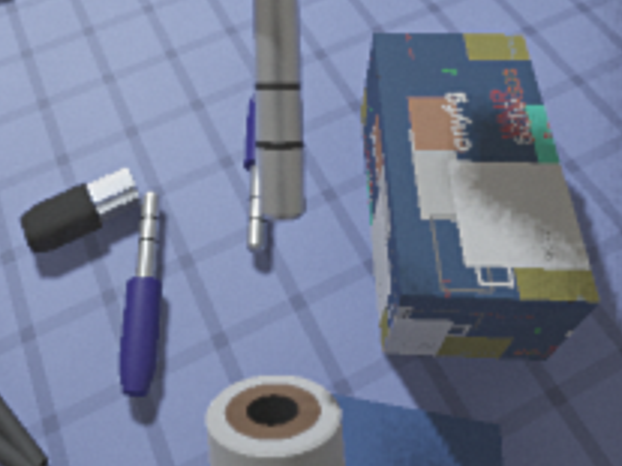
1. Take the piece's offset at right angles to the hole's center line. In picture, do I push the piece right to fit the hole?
No

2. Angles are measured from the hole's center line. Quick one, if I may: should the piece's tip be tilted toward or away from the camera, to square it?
Away

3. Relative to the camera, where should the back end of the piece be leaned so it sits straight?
Toward the camera

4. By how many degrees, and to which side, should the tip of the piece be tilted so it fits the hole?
3.4° to the right

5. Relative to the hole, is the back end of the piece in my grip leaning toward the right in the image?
Yes
